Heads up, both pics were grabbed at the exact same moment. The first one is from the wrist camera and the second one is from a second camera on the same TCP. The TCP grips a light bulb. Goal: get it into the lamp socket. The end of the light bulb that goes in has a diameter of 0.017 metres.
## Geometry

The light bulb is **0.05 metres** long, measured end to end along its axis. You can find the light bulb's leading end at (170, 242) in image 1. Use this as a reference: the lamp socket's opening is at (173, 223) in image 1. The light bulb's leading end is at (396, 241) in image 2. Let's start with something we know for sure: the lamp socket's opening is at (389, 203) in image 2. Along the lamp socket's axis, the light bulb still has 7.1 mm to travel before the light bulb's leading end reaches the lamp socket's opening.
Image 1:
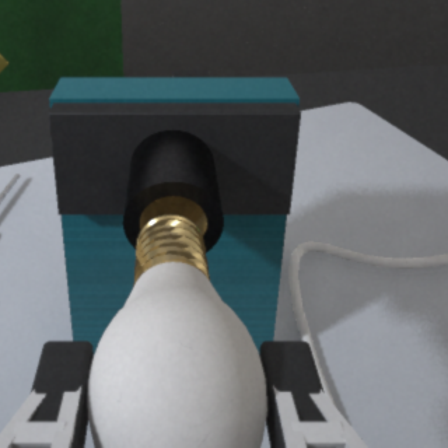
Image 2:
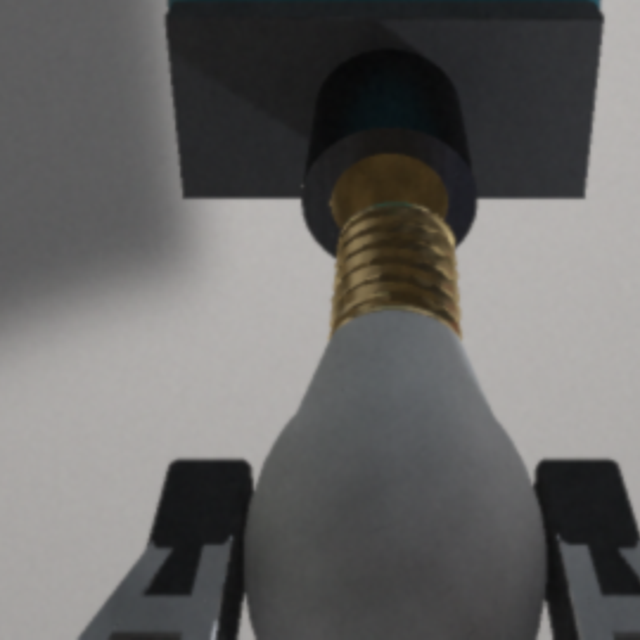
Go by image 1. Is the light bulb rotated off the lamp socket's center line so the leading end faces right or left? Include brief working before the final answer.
Leading end at (170, 242)
30 mm back along its center line: (175, 355)
If it were straight, that would be at (171, 372)
The difference has a component of 4.6 px right
At about 5.52 px/mm, that's 4.6 / 5.52 = 0.8 mm
Its rear end leans asin(0.8 / 30) = 2° that way, so its leading end points left
So: left
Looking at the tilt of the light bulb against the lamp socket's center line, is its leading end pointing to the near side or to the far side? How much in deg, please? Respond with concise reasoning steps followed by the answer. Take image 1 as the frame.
If it were straight, the light bulb would be seen about 45° from end-on
It's seen about 37° from end-on
Its rear end leans 45 - 37 = 8° to the near side, so its leading end points to the far side
So: 8 deg to the far side
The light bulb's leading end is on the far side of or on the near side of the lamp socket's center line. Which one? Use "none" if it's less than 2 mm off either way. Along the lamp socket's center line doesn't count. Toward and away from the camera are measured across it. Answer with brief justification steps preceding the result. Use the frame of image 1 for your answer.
Image 1: leading end at (170, 242), lamp socket at (173, 223)
Image 2: leading end at (396, 241), lamp socket at (389, 203)
Let g be the gap along the axis, d the offset away from image 1's camera, and s the offset to the right in image 1
s ≈ -0.9 mm
In image 1 it looks 4.3 mm out along the axis: 0.68 g + 0.73 d = 4.3
In image 2 it looks 5.1 mm out along the axis: 0.63 g - 0.78 d - 0.01 s = 5.1
Solving: g = 7.1 mm, d = -0.8 mm
So: none
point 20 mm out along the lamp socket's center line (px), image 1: (174, 291)
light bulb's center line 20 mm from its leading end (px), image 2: (395, 381)
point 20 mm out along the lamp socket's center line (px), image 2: (391, 311)
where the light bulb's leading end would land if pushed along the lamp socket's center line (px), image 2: (395, 207)
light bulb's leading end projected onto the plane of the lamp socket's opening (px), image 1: (170, 221)
